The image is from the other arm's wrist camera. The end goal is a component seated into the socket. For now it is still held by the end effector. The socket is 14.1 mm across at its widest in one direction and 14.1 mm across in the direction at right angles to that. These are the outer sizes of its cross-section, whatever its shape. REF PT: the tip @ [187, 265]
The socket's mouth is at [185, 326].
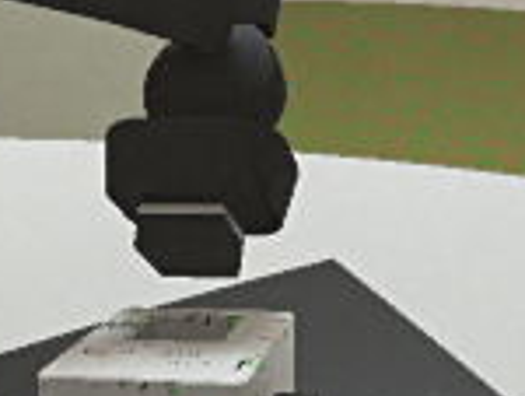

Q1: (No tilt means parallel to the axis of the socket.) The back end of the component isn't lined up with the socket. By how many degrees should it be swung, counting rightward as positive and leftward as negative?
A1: -9°

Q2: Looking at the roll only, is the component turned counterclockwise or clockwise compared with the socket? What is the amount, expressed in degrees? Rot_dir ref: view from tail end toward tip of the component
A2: clockwise, 2°

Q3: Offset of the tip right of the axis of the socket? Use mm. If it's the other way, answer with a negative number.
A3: 0.6

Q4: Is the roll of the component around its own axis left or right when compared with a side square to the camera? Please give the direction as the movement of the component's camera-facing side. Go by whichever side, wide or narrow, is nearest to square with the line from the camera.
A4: left

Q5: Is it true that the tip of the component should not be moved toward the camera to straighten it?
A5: Yes

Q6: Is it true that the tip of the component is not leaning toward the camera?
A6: No

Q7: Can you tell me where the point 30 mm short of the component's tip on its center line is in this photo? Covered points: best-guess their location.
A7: [215, 90]

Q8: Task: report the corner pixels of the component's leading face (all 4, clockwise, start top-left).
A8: [135, 250], [215, 252], [236, 279], [161, 276]

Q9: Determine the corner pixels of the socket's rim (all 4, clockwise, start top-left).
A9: [126, 338], [155, 313], [240, 316], [218, 341]

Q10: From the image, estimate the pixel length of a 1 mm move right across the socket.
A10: 6.6

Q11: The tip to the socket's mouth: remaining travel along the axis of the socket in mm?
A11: 9.2 mm

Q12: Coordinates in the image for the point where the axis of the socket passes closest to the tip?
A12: [183, 267]

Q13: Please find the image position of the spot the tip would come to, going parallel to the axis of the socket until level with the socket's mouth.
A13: [189, 323]

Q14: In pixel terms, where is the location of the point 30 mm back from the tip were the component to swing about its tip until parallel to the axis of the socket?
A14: [184, 66]
